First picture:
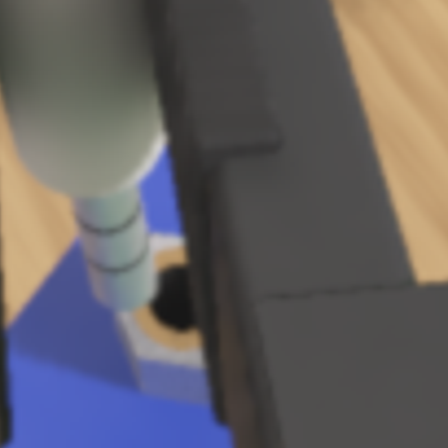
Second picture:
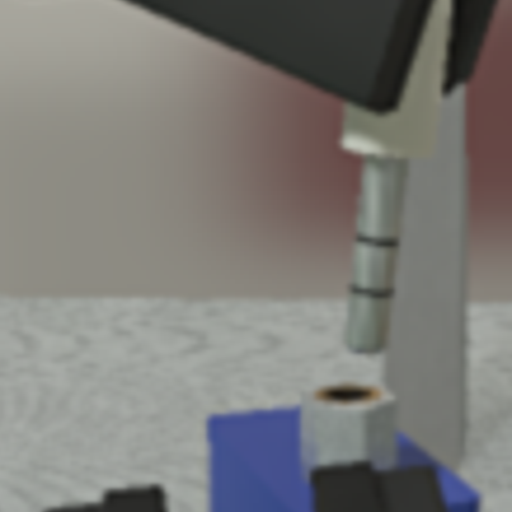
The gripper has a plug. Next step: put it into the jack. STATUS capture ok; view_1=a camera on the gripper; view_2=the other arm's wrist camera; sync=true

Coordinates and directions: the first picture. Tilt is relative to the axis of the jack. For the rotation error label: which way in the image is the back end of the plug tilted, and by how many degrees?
Left, 2°

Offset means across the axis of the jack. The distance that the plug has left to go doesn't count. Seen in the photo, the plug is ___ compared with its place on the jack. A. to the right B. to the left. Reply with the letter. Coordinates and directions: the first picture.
B

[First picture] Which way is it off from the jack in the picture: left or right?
Left

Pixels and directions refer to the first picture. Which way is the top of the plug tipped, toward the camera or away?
away
